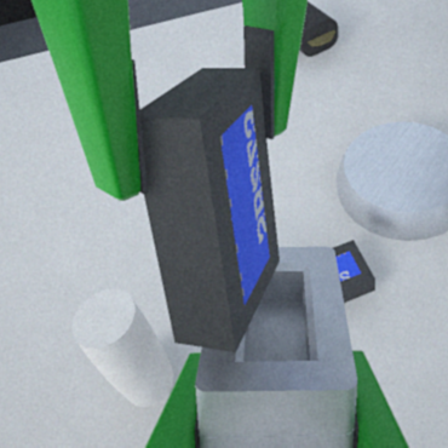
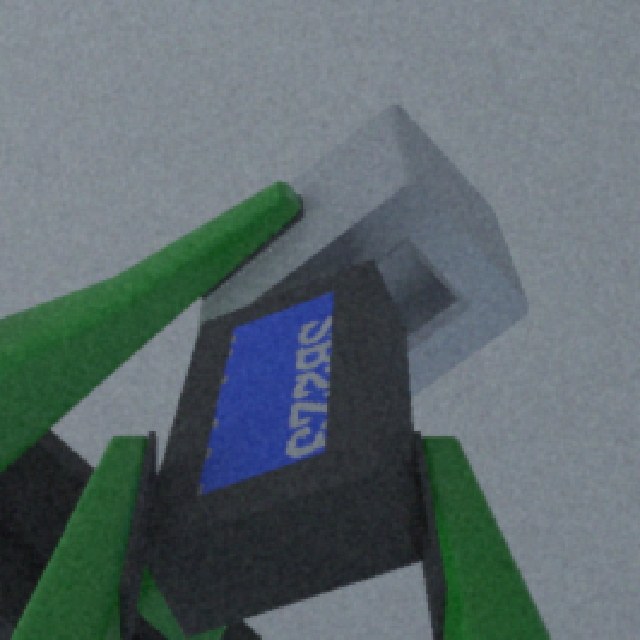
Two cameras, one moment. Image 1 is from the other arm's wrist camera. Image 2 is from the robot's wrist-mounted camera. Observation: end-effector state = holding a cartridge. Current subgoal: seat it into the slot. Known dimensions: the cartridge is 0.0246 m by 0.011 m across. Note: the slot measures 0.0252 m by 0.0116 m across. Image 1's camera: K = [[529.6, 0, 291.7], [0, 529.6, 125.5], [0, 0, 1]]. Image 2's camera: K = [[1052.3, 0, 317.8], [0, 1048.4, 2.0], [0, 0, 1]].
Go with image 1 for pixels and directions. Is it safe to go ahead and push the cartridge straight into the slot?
Not yet. Tilt the cartridge's tail end 5° right, pivoting on its tip. Twist it 17° counterclockwise, as seen from its tail end. Move the cartridge 8.3 mm right and 3.0 mm to the far side. Then guide it straight in.

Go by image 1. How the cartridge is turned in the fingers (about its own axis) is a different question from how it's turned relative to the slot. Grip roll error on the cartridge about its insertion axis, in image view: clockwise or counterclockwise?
counterclockwise

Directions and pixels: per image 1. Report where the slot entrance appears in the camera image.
(276, 305)

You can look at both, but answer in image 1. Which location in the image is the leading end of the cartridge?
(232, 298)

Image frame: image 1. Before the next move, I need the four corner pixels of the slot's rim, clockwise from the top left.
(249, 266), (303, 266), (310, 355), (243, 355)

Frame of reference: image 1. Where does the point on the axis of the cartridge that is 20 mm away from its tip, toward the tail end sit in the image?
(218, 204)

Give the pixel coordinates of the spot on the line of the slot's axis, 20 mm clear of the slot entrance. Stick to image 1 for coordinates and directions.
(276, 216)

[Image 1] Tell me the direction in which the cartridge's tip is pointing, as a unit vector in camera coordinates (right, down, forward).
[0.08, 0.93, 0.37]

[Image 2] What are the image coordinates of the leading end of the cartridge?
(303, 325)

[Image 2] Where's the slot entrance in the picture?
(361, 330)

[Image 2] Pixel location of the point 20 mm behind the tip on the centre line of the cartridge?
(293, 420)

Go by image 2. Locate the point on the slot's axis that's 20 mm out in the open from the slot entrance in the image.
(371, 430)

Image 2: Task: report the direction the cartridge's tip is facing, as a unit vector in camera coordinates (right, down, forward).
[0.04, -0.23, 0.97]

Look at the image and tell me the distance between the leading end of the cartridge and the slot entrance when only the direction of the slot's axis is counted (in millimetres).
4.6 mm

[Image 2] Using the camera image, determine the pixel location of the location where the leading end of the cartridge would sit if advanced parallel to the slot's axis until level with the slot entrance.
(303, 305)

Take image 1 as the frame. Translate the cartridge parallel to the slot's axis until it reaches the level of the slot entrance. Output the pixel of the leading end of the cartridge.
(233, 318)

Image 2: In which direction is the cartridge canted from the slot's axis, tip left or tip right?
Right

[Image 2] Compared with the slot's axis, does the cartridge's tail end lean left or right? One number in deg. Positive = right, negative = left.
-3
